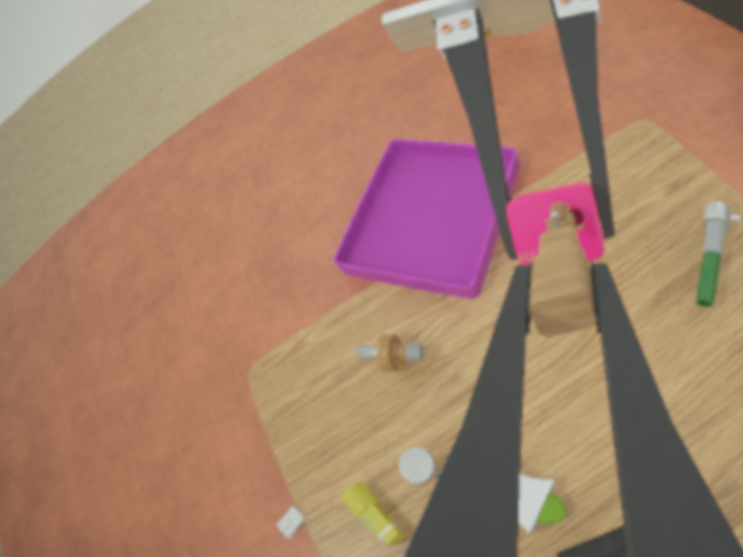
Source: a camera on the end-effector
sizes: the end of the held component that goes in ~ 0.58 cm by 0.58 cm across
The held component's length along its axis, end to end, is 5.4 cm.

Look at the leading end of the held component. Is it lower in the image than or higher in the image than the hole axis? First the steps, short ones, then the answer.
Tip at (560, 210), hole at (574, 218)
Gap along the axis ≈ 3.6 mm
Pushed straight in, it lands at (560, 208)
Its miss has a component of 9.8 px up in the image
Scale that way ≈ 3.11 px/mm
Offset = 9.8 / 3.11 = 3.2 mm
Answer: Higher
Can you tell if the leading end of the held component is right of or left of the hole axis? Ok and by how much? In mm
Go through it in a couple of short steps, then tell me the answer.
Tip at (560, 210), hole at (574, 218)
Gap along the axis ≈ 3.6 mm
Pushed straight in, it lands at (560, 208)
Its miss has a component of 13.6 px left
Scale that way ≈ 3.14 px/mm
Offset = 13.6 / 3.14 = 4.3 mm
Answer: Left, 4.3 mm
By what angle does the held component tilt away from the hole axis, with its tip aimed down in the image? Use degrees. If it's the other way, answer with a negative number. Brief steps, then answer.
Tip at (560, 210)
50 mm back along its center line: (562, 305)
If it were straight, that would be at (548, 239)
The difference has a component of 69.2 px down in the image
At about 4.34 px/mm, that's 69.2 / 4.34 = 15.9 mm
Its back end leans asin(15.9 / 50) = 19° that way, so its tip points up in the image
Answer: -19
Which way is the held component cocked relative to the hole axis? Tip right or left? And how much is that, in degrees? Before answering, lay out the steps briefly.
Tip at (560, 210)
50 mm back along its center line: (562, 305)
If it were straight, that would be at (548, 239)
The difference has a component of 12.4 px right
At about 4.48 px/mm, that's 12.4 / 4.48 = 2.8 mm
Its back end leans asin(2.8 / 50) = 3° that way, so its tip points left
Answer: Left, 3 degrees
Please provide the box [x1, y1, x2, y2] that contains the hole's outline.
[564, 208, 584, 228]
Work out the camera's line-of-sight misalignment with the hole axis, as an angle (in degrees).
8 degrees
